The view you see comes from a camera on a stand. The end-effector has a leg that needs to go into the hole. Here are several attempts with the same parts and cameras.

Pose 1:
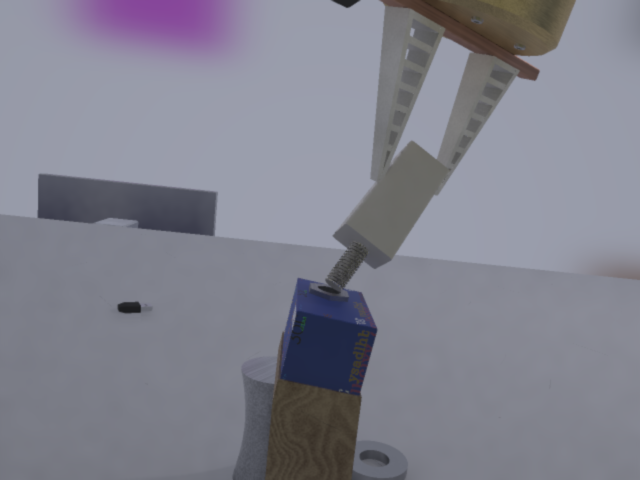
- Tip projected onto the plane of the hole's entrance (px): (331, 291)
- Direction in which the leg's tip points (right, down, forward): [-0.57, 0.76, -0.29]

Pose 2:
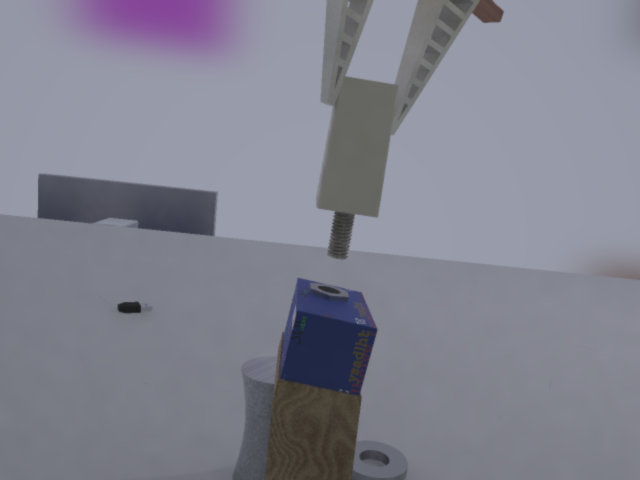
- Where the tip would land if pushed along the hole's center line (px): (328, 289)
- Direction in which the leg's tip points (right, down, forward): [-0.16, 0.96, 0.24]

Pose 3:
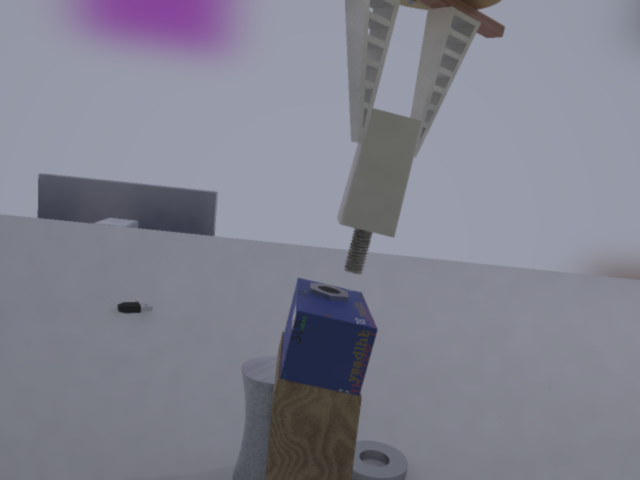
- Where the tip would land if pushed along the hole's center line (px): (349, 284)
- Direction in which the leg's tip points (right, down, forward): [-0.24, 0.96, 0.16]
